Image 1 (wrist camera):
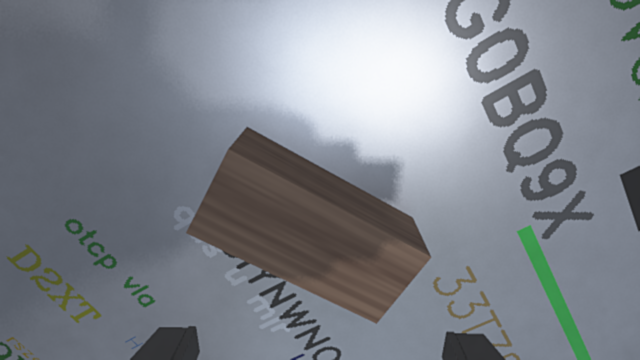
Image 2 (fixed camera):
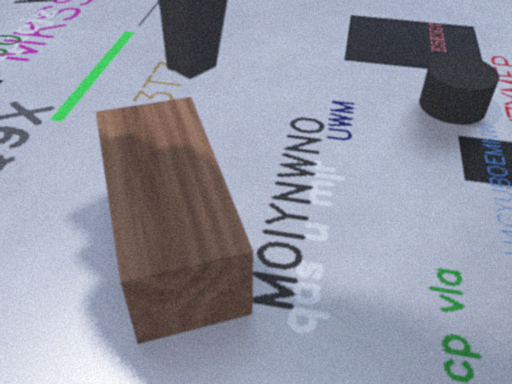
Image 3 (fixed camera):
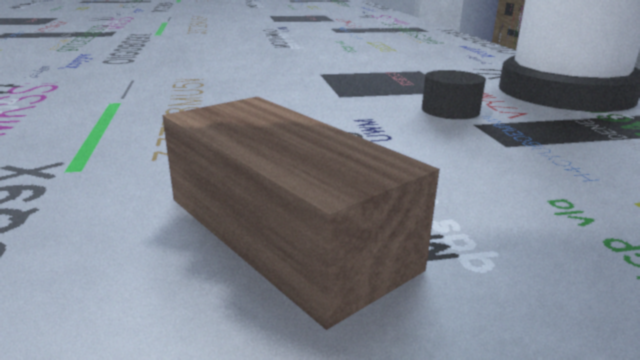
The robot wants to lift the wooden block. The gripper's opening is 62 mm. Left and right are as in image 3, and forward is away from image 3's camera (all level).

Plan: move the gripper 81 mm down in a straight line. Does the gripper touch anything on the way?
Yes
